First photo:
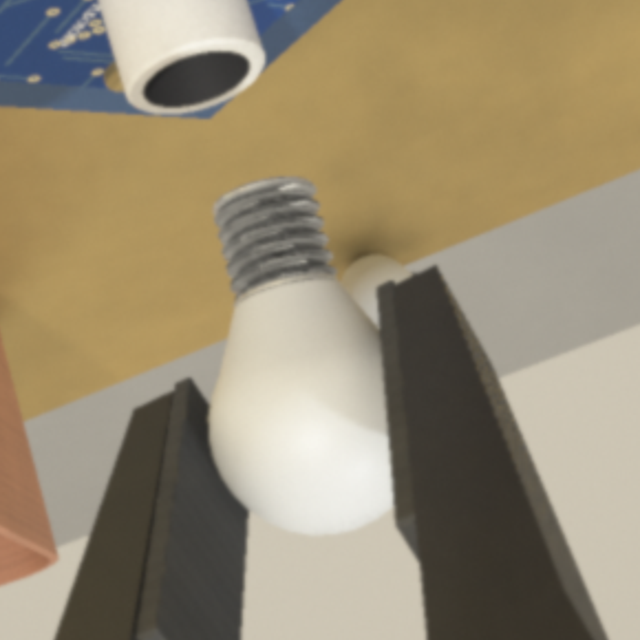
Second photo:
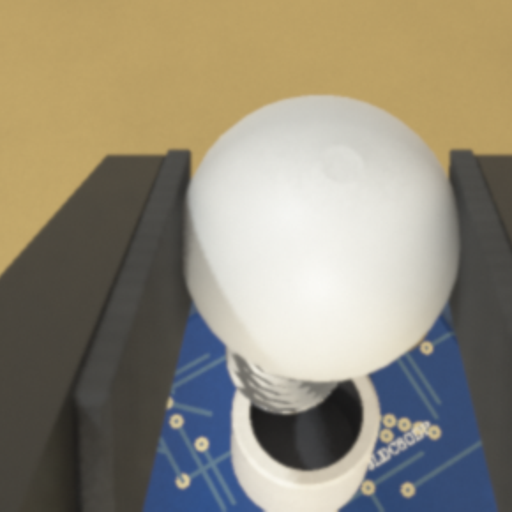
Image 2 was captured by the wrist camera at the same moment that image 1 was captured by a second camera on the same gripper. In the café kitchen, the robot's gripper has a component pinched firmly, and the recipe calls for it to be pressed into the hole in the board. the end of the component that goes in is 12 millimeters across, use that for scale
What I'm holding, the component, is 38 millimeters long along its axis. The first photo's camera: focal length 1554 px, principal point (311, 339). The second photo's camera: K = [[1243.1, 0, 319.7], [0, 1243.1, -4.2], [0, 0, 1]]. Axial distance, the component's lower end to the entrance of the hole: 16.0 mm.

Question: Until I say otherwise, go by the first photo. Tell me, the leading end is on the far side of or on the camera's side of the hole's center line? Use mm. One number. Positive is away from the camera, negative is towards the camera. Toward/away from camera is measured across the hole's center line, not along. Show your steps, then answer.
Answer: The first photo: leading end at (262, 195), hole at (197, 79)
The second photo: leading end at (283, 357), hole at (306, 411)
Let g be the gap along the axis, d the offset away from the first photo's camera, and s the offset to the right in the first photo
s ≈ 3.1 mm
In the first photo it looks 14.1 mm out along the axis: 0.9 g + 0.44 d = 14.1
In the second photo it looks 4.7 mm out along the axis: 0.32 g + 0.94 d + 0.1 s = 4.7
Solving: g = 16.1 mm, d = -0.8 mm
Final answer: -0.8
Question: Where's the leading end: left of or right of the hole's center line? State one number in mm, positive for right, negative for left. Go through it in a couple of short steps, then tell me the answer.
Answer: Leading end at (262, 195), hole at (197, 79)
Gap along the axis ≈ 16.0 mm
Pushed straight in, it lands at (222, 69)
Its miss has a component of 27.7 px right
Scale that way ≈ 8.84 px/mm
Offset = 27.7 / 8.84 = 3.1 mm
Final answer: 3.1
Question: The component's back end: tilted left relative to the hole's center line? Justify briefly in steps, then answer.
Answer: Leading end at (262, 195)
30 mm back along its center line: (327, 458)
If it were straight, that would be at (344, 451)
The difference has a component of 18.0 px left
At about 9.49 px/mm, that's 18.0 / 9.49 = 1.9 mm
Its back end leans asin(1.9 / 30) = 4° that way, so its leading end points right
Final answer: Yes
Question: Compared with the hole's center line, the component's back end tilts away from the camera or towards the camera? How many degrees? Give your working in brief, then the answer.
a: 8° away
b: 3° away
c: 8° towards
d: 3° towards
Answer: Leading end at (262, 195)
30 mm back along its center line: (327, 458)
If it were straight, that would be at (344, 451)
The difference has a component of 2.7 px away from the camera
At about 1.85 px/mm, that's 2.7 / 1.85 = 1.5 mm
Its back end leans asin(1.5 / 30) = 3° that way, so its leading end points towards the camera
Final answer: b
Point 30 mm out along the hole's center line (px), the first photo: (272, 322)
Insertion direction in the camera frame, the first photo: [-0.29, -0.92, 0.27]
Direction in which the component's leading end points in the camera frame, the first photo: [-0.23, -0.95, 0.22]
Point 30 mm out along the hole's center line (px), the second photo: (325, 304)
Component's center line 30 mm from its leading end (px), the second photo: (326, 213)
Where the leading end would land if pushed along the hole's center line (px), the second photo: (277, 409)
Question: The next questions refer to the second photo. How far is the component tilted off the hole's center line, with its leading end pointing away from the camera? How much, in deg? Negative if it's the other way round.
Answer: -2
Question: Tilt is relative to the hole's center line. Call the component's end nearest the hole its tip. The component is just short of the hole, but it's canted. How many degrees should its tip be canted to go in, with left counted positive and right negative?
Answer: -4°
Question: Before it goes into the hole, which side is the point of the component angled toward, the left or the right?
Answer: It's angled toward the left.
